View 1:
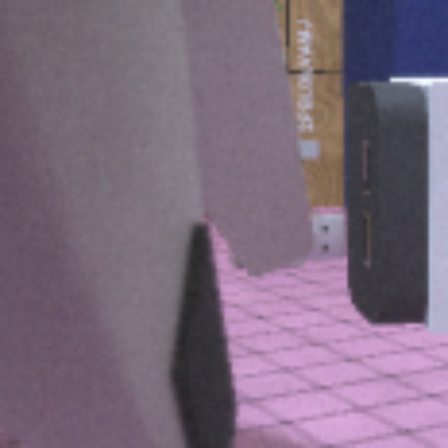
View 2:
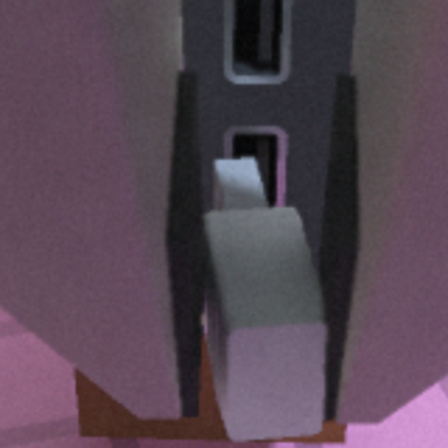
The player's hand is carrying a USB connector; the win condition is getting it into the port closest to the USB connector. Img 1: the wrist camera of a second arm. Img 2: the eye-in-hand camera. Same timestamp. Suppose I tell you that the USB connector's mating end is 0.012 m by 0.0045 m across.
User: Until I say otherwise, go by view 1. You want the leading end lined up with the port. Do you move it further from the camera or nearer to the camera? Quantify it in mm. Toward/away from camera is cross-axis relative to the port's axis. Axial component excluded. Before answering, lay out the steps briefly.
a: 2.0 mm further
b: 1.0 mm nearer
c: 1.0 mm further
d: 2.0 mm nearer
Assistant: View 1: leading end at (341, 236), port at (367, 239)
View 2: leading end at (234, 205), port at (254, 181)
Let g be the gap along the axis, d the offset away from view 1's camera, and s the offset downward in view 1
s ≈ -1.4 mm
In view 1 it looks 7.1 mm out along the axis: 0.98 g + 0.21 d = 7.1
In view 2 it looks -2.2 mm across the axis (right is positive): -0.98 d + 0.18 s = -2.2
Solving: g = 6.8 mm, d = 2.0 mm
Answer: d
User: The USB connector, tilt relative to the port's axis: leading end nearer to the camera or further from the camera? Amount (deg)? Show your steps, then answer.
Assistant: If it were straight, the USB connector would be seen about 79° from end-on
It's seen about 70° from end-on
Its tail end leans 79 - 70 = 9° nearer to the camera, so its leading end points further from the camera
Answer: 9 degrees further
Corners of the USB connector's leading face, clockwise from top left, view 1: (338, 213), (344, 215), (344, 258), (339, 256)
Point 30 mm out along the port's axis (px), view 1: (259, 245)
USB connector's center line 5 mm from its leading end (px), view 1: (324, 237)
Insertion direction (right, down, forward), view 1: [0.98, -0.08, 0.18]
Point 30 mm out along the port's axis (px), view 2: (248, 344)
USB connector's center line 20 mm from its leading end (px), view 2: (259, 312)
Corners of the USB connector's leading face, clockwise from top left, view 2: (213, 159), (254, 156), (253, 248), (214, 251)
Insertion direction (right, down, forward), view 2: [0.04, -0.60, 0.80]
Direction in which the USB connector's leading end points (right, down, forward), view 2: [-0.12, -0.59, 0.80]
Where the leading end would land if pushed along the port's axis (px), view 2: (235, 173)
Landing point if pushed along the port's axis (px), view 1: (365, 235)
